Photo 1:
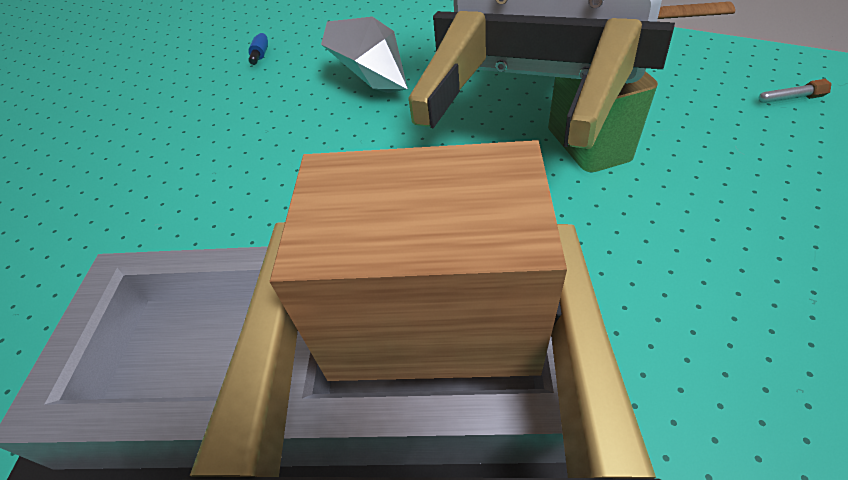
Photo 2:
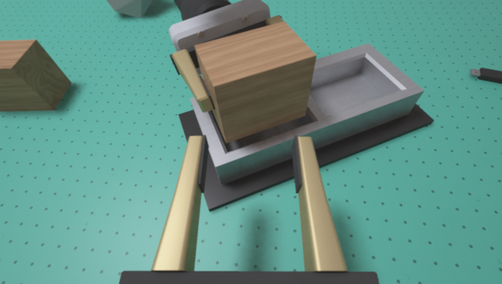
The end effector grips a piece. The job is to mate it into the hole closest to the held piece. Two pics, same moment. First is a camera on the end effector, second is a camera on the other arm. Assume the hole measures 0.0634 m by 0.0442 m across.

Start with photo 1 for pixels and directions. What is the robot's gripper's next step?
It's lined up and straight, so slide it straight in.
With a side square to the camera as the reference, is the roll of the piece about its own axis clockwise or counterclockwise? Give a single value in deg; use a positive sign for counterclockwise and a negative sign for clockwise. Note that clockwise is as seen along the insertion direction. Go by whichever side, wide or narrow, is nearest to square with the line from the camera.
-7
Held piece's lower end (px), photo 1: (432, 316)
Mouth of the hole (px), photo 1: (426, 317)
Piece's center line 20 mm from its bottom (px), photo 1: (427, 277)
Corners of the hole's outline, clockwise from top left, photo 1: (332, 263), (524, 255), (545, 385), (310, 391)
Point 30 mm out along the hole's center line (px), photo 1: (417, 255)
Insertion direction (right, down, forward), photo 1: [0.08, 0.64, 0.76]
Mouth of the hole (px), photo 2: (259, 112)
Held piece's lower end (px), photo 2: (255, 110)
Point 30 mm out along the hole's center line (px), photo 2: (258, 78)
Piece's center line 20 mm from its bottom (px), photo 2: (254, 88)
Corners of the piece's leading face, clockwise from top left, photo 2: (209, 104), (280, 82), (305, 115), (226, 143)
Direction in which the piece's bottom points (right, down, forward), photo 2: [0.05, 0.57, 0.82]
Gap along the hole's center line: 2.0 mm
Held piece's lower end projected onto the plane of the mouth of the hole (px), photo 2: (256, 111)
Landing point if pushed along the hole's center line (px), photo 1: (433, 320)
